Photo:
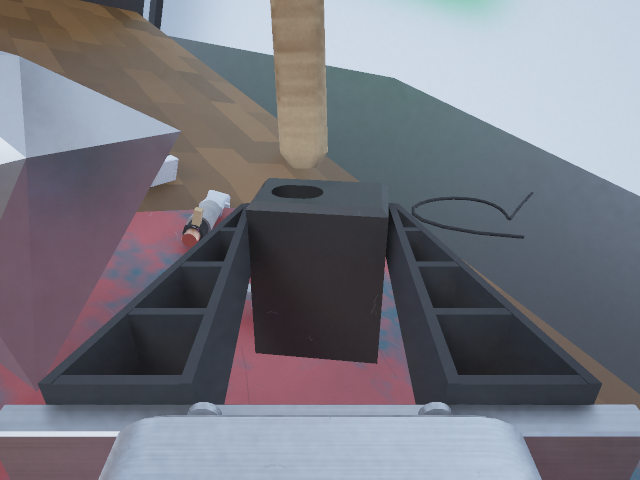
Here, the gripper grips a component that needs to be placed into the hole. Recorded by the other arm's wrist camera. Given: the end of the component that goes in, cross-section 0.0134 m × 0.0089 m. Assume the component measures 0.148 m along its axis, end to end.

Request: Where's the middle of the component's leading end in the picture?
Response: (304, 165)
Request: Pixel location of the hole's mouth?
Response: (297, 191)
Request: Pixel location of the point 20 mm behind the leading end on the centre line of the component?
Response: (301, 91)
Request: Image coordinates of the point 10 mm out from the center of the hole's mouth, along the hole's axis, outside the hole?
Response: (296, 157)
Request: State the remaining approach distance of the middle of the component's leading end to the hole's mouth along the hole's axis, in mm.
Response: 7.6 mm
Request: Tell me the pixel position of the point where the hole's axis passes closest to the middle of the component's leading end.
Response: (296, 166)
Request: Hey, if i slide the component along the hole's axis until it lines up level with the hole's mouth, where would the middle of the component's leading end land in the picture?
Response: (304, 191)
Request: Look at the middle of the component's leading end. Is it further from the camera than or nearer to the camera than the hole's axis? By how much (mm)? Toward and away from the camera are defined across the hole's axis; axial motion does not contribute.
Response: 0.2 mm further
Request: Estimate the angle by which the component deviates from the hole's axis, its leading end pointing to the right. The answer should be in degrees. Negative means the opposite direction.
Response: 2
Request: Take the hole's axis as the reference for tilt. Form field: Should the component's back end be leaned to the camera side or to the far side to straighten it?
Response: The back end should be leaned 3° to the camera side.
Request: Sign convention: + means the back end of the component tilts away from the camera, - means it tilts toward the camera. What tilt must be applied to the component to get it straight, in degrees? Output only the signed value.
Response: -3
